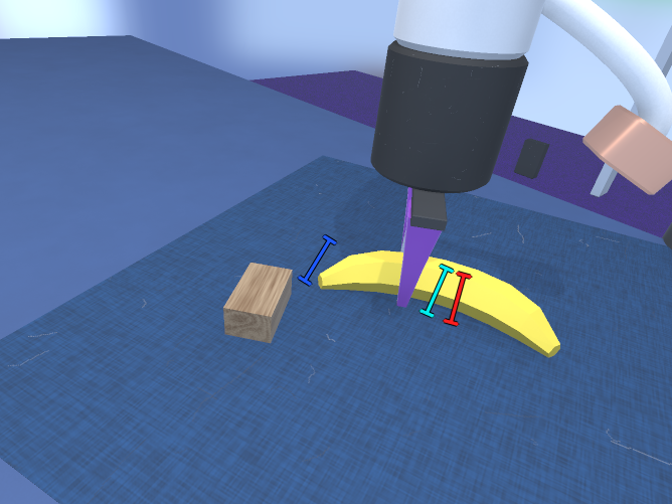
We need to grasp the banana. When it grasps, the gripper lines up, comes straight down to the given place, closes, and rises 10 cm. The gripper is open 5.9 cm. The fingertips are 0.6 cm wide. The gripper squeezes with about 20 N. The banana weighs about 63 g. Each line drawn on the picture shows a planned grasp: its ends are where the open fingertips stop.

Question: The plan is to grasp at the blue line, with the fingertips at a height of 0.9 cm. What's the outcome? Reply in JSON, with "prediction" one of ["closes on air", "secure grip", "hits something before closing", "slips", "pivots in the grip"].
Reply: {"prediction": "closes on air"}
